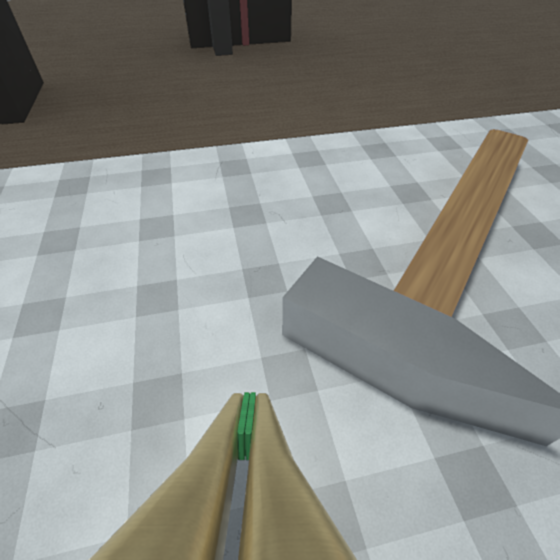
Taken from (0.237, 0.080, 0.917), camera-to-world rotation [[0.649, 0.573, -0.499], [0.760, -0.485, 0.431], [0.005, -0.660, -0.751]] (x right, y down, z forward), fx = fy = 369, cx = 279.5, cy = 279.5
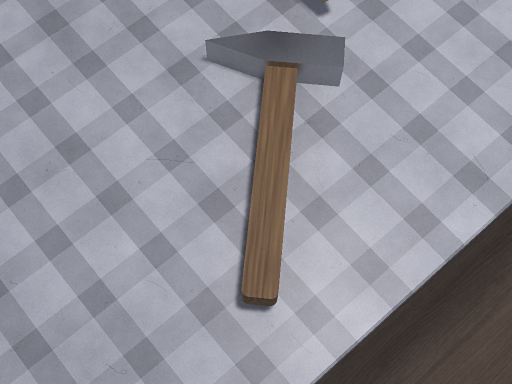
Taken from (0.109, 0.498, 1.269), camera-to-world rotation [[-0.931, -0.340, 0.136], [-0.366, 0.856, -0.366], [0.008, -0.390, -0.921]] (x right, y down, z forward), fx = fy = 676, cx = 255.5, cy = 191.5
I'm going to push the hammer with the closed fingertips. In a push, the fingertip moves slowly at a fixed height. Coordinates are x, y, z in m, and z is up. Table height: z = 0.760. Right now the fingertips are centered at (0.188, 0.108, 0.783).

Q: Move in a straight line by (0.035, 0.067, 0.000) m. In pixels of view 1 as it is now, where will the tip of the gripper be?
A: (436, 364)

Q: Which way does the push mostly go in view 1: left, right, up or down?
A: right

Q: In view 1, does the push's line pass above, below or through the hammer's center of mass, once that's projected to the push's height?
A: Below it

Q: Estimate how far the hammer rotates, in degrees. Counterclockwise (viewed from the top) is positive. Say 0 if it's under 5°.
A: 14

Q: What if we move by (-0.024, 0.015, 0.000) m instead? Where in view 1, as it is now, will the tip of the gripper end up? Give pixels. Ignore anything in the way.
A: (244, 338)

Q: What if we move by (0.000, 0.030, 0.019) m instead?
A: (311, 332)
